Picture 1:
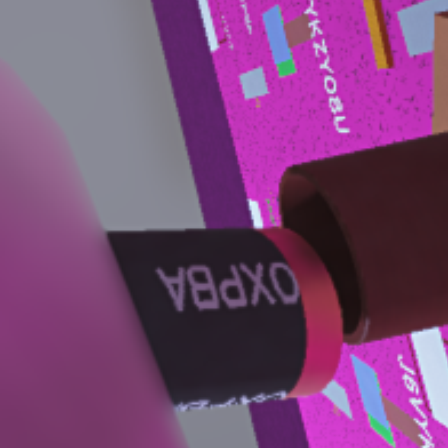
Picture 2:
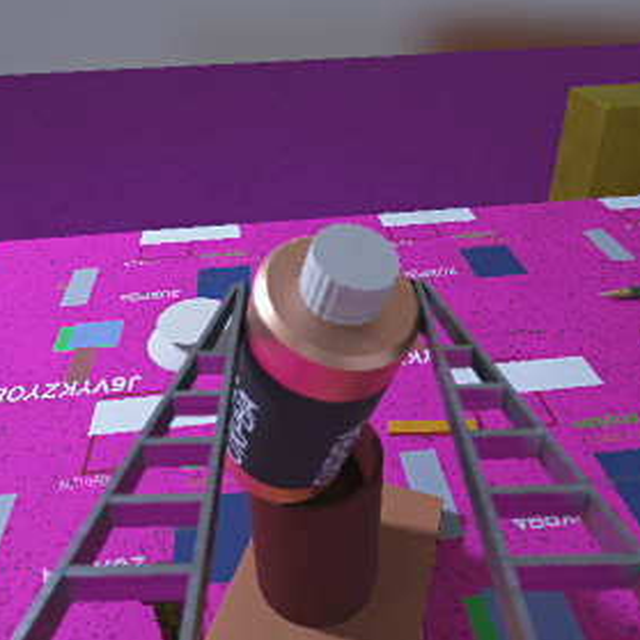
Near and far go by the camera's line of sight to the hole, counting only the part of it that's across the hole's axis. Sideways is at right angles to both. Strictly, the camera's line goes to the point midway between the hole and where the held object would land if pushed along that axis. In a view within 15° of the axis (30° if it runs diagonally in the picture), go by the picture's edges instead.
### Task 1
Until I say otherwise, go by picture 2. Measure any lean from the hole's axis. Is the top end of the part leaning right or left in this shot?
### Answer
Right.
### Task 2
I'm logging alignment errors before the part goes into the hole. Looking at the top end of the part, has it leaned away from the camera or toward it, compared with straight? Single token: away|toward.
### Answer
toward
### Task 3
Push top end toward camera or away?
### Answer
away
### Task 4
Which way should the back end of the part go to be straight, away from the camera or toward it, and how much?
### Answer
Away from the camera, 16 degrees.
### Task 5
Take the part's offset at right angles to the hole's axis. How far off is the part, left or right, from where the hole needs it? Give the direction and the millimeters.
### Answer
10.4 mm left
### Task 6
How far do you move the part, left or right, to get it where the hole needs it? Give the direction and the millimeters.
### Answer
10.4 mm right
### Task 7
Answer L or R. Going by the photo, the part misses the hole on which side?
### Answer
L
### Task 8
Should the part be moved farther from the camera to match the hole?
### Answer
Yes
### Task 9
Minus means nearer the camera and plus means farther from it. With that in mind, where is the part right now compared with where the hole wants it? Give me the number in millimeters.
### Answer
-5.0 mm
